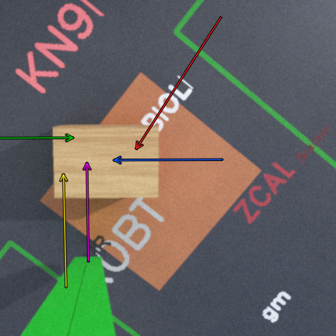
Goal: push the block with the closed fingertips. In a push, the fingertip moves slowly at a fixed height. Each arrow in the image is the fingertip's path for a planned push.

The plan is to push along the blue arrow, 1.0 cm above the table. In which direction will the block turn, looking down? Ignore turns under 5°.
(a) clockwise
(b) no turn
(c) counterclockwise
b
